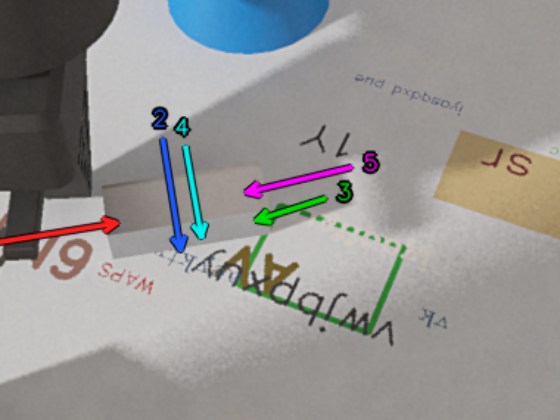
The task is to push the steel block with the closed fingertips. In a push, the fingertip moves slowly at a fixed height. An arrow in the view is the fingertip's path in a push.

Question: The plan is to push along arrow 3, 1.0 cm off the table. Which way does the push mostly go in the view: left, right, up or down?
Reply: left

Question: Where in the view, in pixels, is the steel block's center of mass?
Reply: [186, 209]

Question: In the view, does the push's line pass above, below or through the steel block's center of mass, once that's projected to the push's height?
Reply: Below it

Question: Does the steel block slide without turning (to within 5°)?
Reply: No.
